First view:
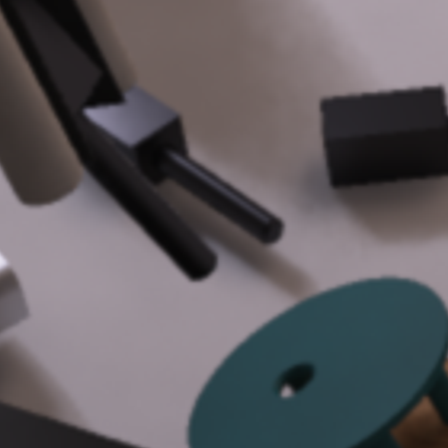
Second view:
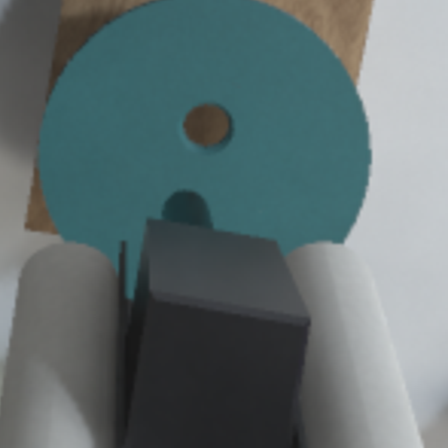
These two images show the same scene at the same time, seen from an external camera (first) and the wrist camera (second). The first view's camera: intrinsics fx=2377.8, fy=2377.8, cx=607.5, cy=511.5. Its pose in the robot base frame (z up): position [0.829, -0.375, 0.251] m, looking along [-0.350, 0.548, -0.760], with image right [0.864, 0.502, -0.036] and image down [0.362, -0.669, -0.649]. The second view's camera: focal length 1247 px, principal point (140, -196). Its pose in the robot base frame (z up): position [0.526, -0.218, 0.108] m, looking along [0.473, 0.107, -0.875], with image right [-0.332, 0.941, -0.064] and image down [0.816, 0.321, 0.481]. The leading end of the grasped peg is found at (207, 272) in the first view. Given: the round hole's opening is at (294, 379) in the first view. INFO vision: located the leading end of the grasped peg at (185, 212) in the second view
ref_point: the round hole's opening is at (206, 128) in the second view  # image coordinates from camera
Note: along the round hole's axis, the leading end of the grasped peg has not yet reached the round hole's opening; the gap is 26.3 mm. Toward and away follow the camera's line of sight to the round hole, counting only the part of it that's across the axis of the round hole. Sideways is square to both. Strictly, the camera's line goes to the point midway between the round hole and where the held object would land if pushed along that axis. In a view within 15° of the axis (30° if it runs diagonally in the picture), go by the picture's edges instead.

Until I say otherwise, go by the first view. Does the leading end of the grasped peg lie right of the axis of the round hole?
no
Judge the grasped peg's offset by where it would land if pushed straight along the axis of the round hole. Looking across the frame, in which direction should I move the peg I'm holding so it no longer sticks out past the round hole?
To the right.
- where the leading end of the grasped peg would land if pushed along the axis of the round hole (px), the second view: (178, 132)
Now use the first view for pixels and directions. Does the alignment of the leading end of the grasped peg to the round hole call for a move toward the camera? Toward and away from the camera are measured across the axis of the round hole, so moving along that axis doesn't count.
no
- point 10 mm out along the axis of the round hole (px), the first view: (263, 334)
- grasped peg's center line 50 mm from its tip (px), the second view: (211, 356)
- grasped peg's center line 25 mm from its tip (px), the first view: (96, 154)
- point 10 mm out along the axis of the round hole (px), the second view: (210, 155)
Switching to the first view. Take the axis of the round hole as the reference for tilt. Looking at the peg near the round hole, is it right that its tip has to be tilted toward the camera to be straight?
No
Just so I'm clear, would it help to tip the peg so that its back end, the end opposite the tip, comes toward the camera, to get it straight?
Yes
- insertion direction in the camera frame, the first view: [0.40, 0.69, 0.60]
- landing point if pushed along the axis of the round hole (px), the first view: (290, 395)
